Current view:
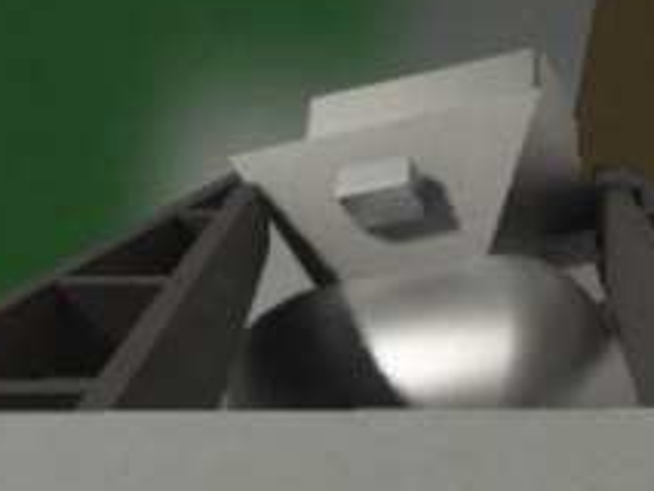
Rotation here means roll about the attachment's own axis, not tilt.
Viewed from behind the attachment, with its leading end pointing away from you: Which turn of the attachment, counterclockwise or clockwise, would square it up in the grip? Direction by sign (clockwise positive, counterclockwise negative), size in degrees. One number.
21.2
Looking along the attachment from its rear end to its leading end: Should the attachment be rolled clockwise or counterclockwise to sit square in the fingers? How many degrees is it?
Clockwise, 21.2°
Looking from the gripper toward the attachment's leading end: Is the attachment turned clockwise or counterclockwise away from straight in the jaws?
Counterclockwise
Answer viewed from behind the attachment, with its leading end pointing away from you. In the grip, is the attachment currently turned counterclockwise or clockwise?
Counterclockwise
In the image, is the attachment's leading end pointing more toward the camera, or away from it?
Away
